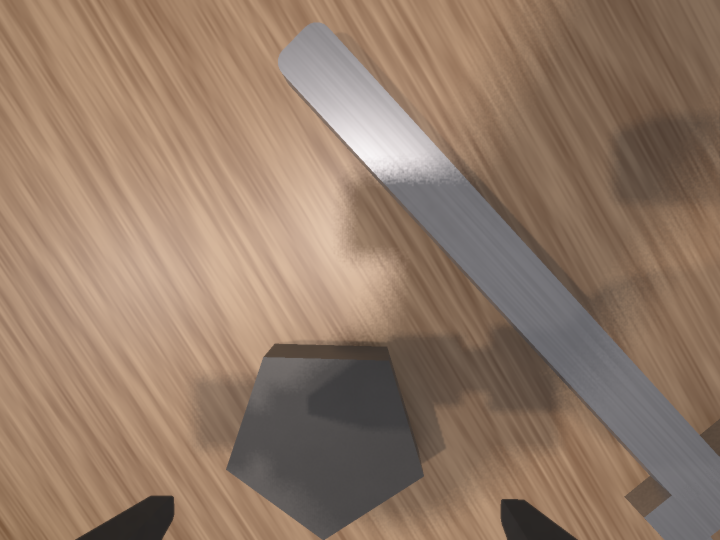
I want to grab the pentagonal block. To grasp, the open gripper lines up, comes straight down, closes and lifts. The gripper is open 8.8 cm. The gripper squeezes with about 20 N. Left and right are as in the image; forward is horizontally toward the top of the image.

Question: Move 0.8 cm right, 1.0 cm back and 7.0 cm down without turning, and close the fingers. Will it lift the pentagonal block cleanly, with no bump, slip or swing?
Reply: No

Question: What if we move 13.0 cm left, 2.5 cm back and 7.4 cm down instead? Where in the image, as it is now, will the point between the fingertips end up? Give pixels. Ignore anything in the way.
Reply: [61, 451]

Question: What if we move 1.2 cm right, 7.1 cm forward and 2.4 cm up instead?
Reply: [386, 248]
